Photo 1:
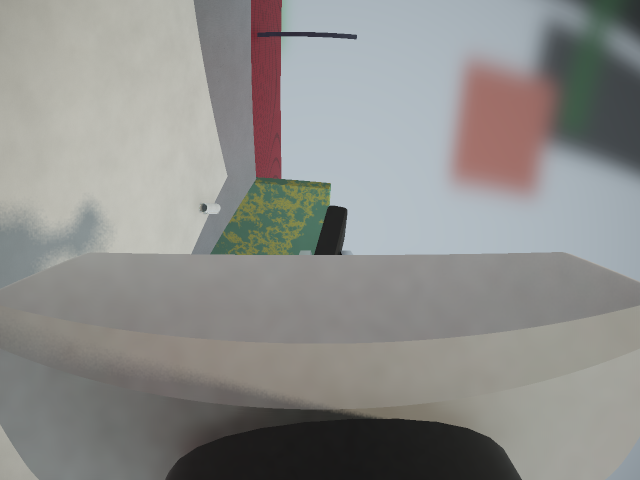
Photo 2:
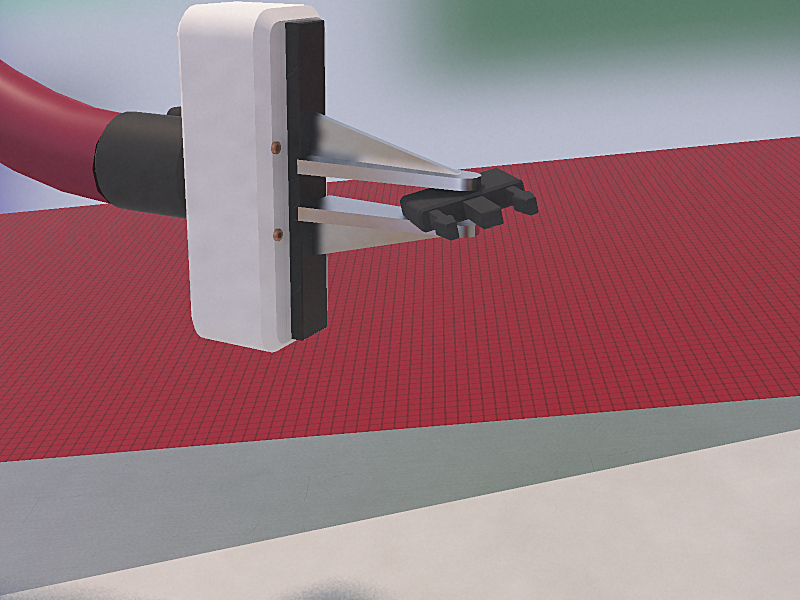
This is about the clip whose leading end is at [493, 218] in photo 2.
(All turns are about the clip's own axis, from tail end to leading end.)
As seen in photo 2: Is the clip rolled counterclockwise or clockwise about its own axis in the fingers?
counterclockwise
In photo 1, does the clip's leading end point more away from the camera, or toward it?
away
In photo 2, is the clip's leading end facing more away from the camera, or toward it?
toward
